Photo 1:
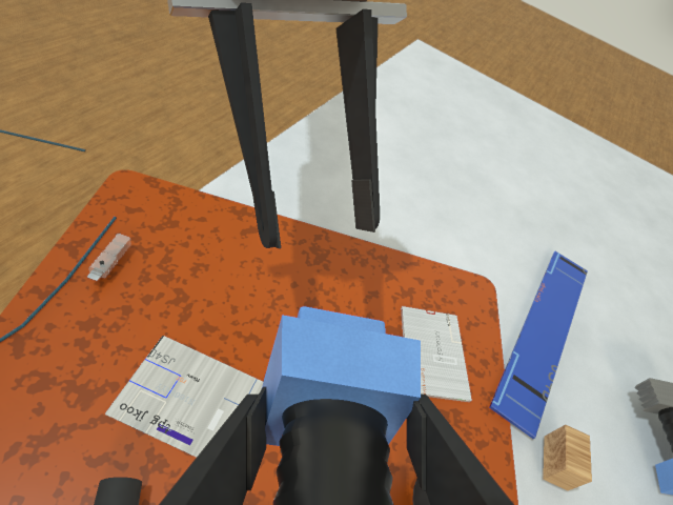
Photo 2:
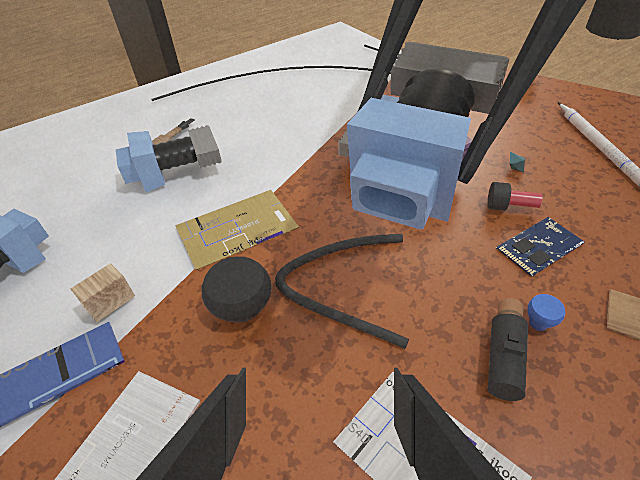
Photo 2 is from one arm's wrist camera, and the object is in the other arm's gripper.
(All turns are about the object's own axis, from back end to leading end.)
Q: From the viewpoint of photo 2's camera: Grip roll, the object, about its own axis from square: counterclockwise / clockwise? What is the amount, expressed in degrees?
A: 15° counterclockwise
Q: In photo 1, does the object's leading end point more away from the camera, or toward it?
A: Away
